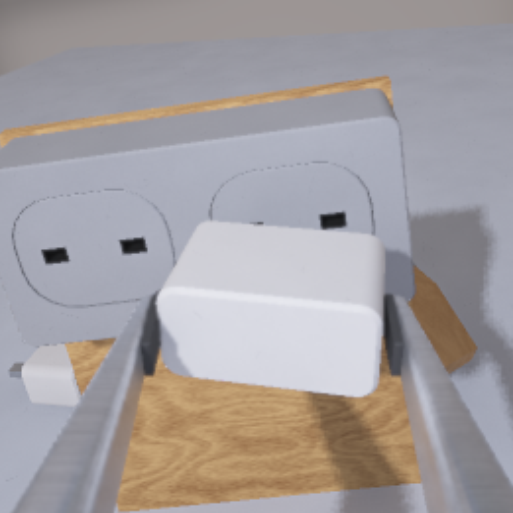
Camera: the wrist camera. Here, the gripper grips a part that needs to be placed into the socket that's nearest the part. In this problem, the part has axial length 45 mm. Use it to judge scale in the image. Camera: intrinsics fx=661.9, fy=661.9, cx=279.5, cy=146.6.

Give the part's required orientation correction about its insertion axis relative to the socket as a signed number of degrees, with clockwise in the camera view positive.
-9°
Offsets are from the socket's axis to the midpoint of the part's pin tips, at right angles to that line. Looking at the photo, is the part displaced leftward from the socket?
No
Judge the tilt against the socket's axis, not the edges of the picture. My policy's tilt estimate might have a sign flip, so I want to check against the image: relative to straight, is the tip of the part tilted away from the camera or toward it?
The tip is tilted toward the camera.
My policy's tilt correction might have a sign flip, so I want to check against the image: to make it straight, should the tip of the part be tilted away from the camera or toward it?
The tip should be tilted away from the camera.
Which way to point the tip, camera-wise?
Away from the camera.
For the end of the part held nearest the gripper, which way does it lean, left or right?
left
